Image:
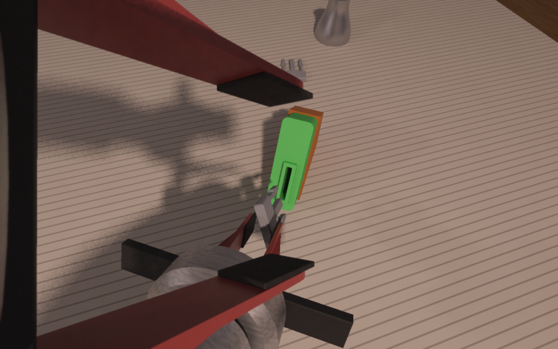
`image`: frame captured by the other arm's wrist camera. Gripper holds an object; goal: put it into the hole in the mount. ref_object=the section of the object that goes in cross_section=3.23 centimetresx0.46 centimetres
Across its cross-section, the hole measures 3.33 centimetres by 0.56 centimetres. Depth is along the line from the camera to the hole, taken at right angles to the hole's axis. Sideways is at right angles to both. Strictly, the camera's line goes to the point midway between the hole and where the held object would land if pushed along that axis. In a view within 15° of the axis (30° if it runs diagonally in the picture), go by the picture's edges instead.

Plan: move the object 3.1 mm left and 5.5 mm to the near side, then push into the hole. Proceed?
No. Roll the object 27° clockwise, as seen from its tail end. Then make that move, and push it straight in.
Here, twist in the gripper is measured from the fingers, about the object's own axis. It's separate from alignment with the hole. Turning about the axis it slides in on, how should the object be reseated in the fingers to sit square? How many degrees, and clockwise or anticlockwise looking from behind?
27 degrees clockwise
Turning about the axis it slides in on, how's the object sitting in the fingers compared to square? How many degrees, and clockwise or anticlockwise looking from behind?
27 degrees anticlockwise
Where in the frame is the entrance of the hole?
(285, 184)
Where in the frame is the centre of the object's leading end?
(279, 201)
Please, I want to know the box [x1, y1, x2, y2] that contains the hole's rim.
[278, 166, 292, 200]
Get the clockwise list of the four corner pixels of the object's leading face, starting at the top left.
(272, 186), (277, 185), (286, 216), (281, 217)
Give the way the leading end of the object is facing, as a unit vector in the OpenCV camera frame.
[0.23, -0.32, 0.92]
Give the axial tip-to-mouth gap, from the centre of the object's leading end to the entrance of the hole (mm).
25.6
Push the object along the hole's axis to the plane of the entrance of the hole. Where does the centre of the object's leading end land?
(285, 190)
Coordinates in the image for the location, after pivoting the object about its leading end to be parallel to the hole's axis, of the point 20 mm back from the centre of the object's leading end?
(274, 211)
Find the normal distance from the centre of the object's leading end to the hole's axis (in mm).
6.3
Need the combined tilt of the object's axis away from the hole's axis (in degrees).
0
